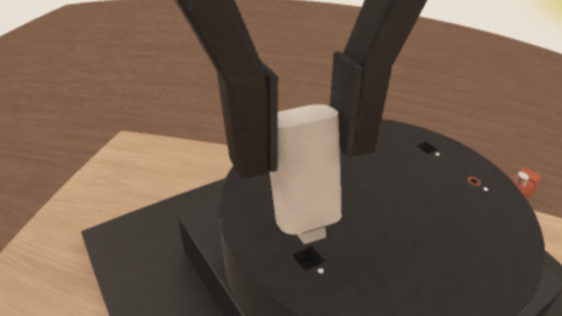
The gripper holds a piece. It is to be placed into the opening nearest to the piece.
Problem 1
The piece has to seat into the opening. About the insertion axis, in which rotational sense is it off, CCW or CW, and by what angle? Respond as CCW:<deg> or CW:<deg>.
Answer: CW:10
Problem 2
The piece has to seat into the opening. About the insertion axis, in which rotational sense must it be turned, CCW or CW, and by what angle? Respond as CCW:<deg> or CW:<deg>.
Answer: CCW:10
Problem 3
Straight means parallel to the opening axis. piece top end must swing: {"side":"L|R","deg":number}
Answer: {"side":"R","deg":7}
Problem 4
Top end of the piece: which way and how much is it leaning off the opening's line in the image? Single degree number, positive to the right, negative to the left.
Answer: -7°
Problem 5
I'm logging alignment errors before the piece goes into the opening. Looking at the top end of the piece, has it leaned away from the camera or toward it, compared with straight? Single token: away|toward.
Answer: away
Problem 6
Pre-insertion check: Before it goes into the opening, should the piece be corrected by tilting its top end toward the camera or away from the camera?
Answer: Its top end should be tilted 7° toward the camera.
